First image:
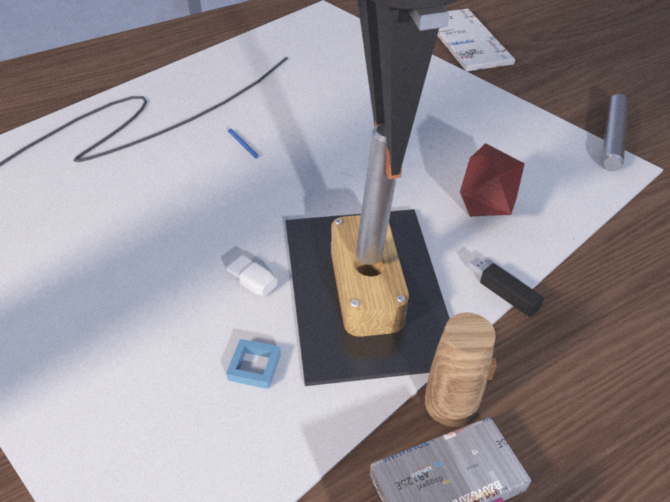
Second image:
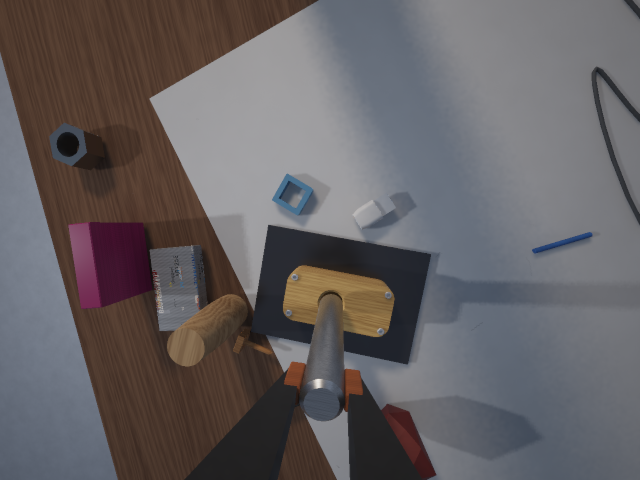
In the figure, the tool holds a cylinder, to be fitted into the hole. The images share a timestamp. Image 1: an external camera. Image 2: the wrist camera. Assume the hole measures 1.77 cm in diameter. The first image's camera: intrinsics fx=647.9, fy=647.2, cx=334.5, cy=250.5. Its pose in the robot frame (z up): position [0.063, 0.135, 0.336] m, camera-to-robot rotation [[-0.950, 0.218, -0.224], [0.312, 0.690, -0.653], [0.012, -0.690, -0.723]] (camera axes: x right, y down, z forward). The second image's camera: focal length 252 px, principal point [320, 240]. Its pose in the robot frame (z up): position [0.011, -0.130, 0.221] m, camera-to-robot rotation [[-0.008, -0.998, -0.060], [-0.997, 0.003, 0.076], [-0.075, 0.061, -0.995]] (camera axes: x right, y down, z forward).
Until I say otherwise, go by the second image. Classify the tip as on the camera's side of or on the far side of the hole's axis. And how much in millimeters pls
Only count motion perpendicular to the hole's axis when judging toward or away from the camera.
Camera's side, 2 mm
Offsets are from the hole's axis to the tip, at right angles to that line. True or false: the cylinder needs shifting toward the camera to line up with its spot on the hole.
False
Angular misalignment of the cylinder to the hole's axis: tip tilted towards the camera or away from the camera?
Towards
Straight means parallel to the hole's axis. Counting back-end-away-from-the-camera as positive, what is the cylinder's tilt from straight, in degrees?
3.6 degrees
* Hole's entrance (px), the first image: [370, 264]
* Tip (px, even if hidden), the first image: [368, 257]
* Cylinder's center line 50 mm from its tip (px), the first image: [378, 197]
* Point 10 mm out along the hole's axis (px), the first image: [371, 253]
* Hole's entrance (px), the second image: [331, 303]
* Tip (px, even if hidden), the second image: [331, 304]
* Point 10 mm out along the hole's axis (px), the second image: [330, 307]
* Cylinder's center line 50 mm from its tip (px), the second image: [327, 339]
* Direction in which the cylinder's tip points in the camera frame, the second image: [0.08, -0.12, 0.99]
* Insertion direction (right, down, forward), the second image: [0.08, -0.06, 1.00]
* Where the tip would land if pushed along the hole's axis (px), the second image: [331, 301]
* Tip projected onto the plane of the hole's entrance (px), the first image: [368, 264]
